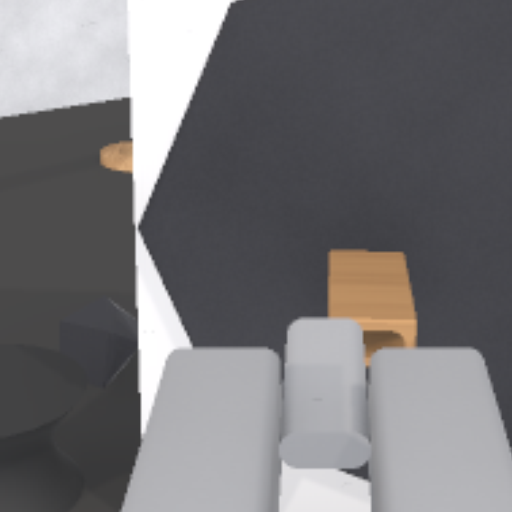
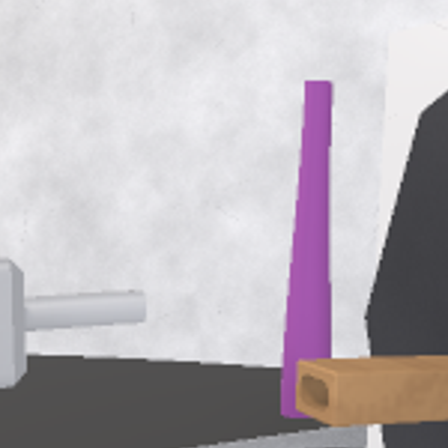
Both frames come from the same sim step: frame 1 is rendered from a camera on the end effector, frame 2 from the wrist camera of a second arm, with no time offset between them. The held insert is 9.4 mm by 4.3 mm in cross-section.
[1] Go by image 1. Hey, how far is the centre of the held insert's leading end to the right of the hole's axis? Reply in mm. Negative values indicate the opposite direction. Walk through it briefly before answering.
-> Tip at (325, 334), hole at (372, 344)
Gap along the axis ≈ 23.6 mm
Pushed straight in, it lands at (325, 264)
Its miss has a component of 43.5 px to the left
Scale that way ≈ 6.85 px/mm
Offset = 43.5 / 6.85 = 6.4 mm
=> -6.4
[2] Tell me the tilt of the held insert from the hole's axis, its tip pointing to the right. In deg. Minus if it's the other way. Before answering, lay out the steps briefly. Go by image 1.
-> Tip at (325, 334)
20 mm back along its center line: (325, 413)
If it were straight, that would be at (325, 413)
The difference has a component of 0.0 px to the right
At about 9.32 px/mm, that's 0.0 / 9.32 = 0.0 mm
Its tail end leans asin(0.0 / 20) = 0° that way
=> 0
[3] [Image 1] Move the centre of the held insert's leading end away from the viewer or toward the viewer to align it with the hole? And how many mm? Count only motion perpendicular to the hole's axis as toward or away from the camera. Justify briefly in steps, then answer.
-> Image 1: tip at (325, 334), hole at (372, 344)
Image 2: tip at (137, 306), hole at (314, 392)
Let g be the gap along the axis, d the offset away from image 1's camera, and s the offset to the right in image 1
s ≈ -6.4 mm
In image 1 it looks -1.8 mm out along the axis: 0.44 g + 0.9 d + 0.04 s = -1.8
In image 2 it looks 23.4 mm out along the axis: 0.9 g + 0.05 d - 0.42 s = 23.4
Solving: g = 23.8 mm, d = -13.3 mm
=> 13.3 mm away
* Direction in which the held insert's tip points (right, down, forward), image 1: [0.00, -0.36, 0.93]
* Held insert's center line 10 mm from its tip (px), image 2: (65, 310)
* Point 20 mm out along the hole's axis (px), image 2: (178, 402)
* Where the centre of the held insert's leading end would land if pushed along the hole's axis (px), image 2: (295, 300)
